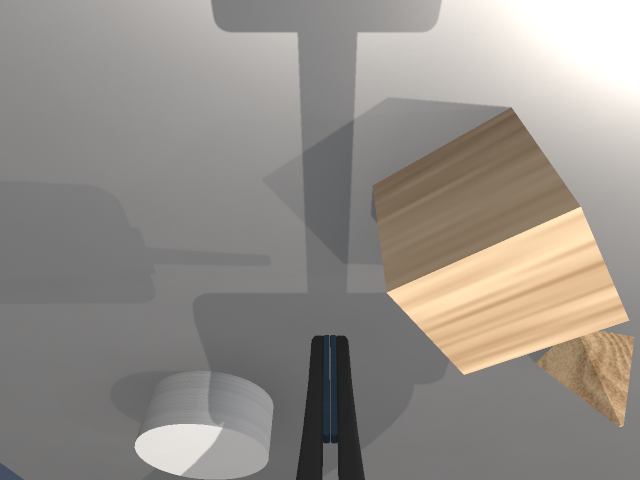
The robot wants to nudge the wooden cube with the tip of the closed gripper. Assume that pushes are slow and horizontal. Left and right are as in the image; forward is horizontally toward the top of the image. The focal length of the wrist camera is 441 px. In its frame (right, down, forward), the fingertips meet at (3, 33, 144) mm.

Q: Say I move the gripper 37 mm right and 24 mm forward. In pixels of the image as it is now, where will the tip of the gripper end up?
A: (459, 291)

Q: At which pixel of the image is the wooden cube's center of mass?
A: (486, 245)

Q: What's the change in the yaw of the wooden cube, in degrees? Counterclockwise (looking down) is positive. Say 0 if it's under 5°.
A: 0
